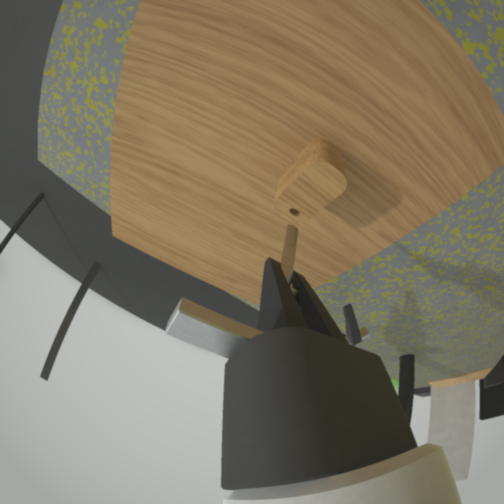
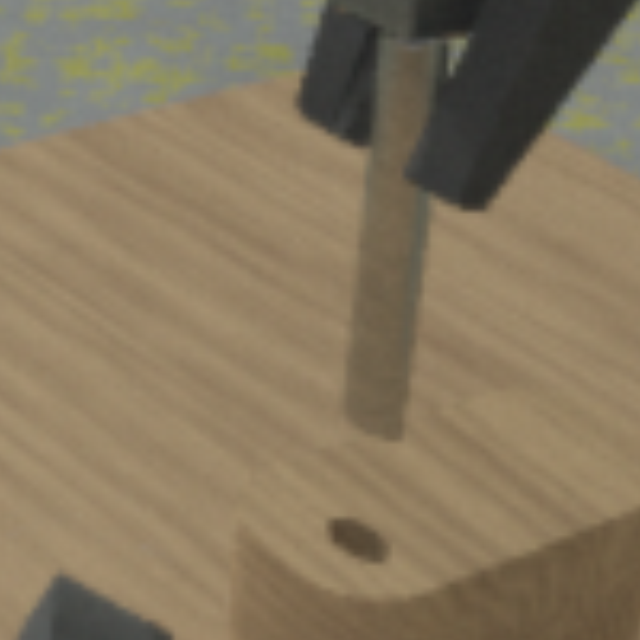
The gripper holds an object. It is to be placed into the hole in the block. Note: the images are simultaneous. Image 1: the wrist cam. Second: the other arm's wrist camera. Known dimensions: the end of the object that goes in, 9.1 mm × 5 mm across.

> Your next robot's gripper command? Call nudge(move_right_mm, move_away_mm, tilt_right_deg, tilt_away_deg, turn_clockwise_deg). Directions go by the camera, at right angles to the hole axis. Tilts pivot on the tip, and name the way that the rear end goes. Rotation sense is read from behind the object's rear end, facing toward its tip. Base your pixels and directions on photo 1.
nudge(0.0, 0.0, 0, 0, 0)
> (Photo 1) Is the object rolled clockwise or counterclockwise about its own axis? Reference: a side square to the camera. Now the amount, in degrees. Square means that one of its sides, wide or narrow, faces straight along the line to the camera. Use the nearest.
Clockwise, 32.6°
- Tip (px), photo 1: [292, 228]
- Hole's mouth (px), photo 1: [295, 212]
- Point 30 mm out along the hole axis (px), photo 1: [290, 244]
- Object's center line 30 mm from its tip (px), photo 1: [287, 264]
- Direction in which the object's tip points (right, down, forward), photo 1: [0.22, -0.78, 0.59]
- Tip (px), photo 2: [372, 420]
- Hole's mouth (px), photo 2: [358, 539]
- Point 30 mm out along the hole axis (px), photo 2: [385, 306]
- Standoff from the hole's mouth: 15.9 mm
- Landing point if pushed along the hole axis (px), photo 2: [358, 539]
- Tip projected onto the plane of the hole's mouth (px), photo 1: [295, 212]
